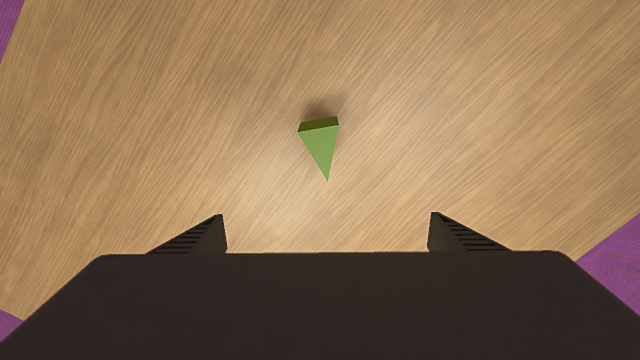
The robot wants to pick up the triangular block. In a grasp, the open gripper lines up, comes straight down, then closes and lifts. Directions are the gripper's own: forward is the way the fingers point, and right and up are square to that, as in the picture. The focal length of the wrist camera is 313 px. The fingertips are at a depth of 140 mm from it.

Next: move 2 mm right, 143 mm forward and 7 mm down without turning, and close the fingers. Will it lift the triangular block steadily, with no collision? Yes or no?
Yes

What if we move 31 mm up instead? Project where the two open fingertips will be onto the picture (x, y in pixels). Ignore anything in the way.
(215, 166) and (437, 162)

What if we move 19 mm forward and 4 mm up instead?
(235, 205) and (418, 203)

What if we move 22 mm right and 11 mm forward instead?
(276, 218) and (467, 216)

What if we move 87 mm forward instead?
(261, 167) and (390, 165)
